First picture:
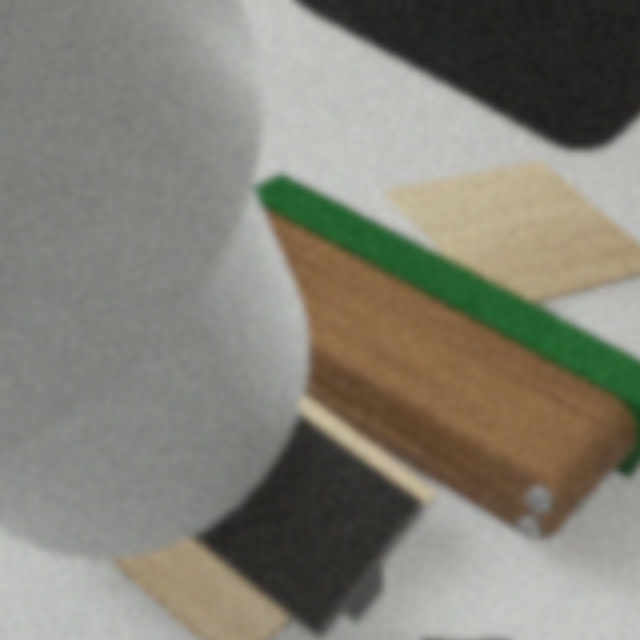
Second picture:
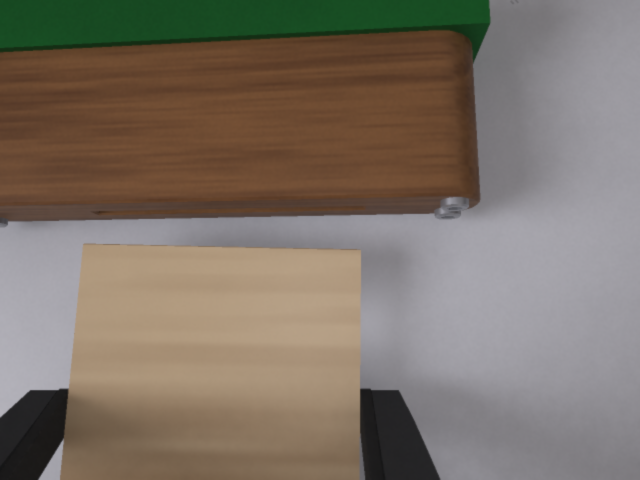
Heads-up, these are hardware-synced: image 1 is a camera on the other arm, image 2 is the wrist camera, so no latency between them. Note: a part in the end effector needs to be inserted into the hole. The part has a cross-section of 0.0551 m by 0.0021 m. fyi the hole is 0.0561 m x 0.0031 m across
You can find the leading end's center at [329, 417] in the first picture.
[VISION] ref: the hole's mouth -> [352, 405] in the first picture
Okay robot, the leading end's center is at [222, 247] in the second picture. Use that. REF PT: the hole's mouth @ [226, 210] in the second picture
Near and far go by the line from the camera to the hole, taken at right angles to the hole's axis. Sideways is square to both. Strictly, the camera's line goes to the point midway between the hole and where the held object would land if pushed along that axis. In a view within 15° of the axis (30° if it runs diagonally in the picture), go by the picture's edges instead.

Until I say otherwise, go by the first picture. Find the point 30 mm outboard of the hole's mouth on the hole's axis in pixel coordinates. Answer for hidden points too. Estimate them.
[257, 477]
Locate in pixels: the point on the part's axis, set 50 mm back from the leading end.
[151, 544]
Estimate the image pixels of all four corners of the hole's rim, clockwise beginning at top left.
[251, 338], [465, 467], [462, 478], [249, 349]
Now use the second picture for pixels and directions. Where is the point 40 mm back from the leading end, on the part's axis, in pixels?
[211, 458]
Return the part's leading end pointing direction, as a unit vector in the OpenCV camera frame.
[0.02, -0.99, 0.16]
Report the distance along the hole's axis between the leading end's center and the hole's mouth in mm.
7.8 mm
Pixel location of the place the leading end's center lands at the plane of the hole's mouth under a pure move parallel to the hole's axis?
[224, 209]
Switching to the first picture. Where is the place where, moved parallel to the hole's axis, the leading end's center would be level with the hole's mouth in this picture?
[353, 400]
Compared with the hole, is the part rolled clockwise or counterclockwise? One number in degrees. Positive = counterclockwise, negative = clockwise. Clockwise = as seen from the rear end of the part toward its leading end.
-5
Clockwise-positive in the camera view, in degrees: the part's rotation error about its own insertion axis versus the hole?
5°
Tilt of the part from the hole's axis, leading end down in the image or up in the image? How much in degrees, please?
Down, 1°
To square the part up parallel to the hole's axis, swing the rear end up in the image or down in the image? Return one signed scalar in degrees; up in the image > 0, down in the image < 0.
-1
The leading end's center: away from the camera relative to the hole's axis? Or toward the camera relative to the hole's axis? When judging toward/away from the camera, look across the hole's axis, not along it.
Toward
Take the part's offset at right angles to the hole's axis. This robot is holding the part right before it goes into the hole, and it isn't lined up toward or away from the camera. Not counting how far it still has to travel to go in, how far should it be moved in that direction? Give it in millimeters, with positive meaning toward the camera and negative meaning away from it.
-1.2 mm
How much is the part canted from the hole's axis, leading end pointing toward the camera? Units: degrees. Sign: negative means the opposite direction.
+1
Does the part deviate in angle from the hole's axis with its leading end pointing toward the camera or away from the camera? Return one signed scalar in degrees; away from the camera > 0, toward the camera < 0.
-1
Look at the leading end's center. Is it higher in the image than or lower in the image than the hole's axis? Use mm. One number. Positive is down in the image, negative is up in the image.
-0.9
